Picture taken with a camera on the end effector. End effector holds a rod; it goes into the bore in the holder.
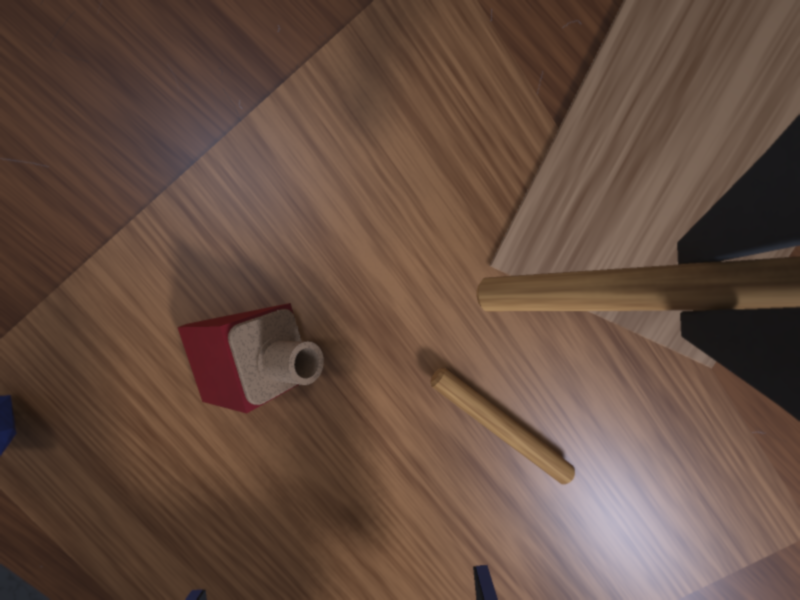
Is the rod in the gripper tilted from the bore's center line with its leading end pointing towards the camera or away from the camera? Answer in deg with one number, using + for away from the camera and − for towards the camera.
+1.1

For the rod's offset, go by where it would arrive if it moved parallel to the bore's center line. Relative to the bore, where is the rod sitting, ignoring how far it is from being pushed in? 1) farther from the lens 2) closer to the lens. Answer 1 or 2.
1

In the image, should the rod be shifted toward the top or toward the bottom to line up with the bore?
Toward the bottom

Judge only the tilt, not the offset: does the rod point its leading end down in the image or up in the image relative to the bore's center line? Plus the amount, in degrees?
1.8 deg up

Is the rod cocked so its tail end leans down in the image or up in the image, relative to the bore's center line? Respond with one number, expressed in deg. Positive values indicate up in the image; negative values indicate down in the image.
-1.8

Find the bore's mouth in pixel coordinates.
(307, 363)

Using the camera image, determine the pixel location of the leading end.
(481, 294)

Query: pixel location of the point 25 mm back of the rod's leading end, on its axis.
(566, 291)

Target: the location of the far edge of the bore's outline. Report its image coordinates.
(318, 362)

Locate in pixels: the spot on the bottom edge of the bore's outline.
(306, 378)

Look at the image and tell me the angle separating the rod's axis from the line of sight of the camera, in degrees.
63.6

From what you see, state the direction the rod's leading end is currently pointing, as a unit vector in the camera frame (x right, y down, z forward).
[-0.77, 0.01, 0.64]

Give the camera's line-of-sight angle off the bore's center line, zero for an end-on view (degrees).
38.1

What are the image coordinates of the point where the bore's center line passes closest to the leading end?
(465, 376)

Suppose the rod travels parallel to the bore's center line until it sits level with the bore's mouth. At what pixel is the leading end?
(329, 304)
